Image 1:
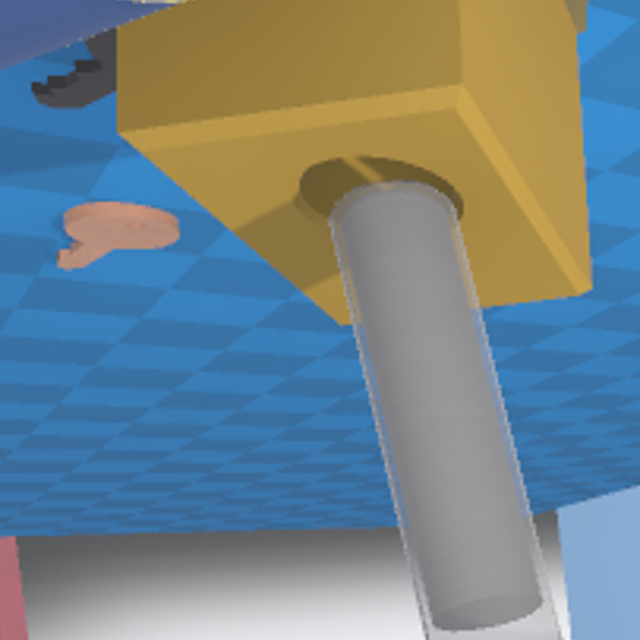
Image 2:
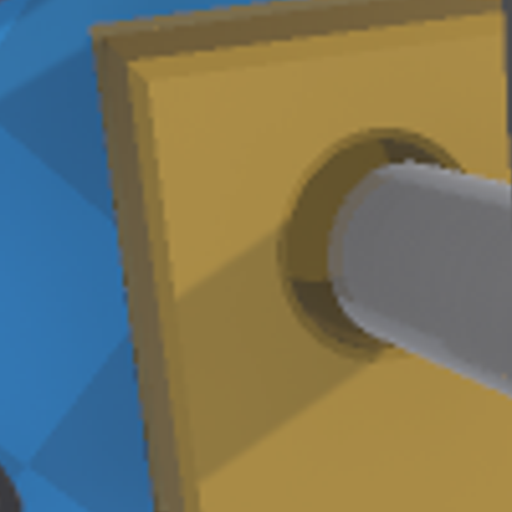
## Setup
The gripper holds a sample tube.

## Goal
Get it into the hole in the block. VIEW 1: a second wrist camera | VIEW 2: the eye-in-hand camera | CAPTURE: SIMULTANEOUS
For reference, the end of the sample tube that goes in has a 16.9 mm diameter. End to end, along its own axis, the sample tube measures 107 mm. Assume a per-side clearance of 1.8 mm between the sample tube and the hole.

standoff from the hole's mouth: 1.6 mm
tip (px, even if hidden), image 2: (399, 251)
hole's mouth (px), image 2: (381, 249)
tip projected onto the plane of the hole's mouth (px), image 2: (396, 249)
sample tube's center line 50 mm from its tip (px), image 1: (472, 548)
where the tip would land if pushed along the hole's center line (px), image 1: (391, 202)
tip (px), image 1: (392, 212)
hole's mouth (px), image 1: (379, 202)

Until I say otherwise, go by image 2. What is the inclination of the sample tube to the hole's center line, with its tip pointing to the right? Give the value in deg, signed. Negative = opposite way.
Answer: -10.7

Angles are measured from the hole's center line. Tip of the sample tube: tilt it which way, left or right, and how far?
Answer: 10.7° to the right
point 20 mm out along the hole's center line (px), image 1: (384, 338)

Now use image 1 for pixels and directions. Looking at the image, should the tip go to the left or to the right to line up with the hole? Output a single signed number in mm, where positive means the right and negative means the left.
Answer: -1.6

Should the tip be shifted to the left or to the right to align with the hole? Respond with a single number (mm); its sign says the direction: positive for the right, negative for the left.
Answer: -1.6
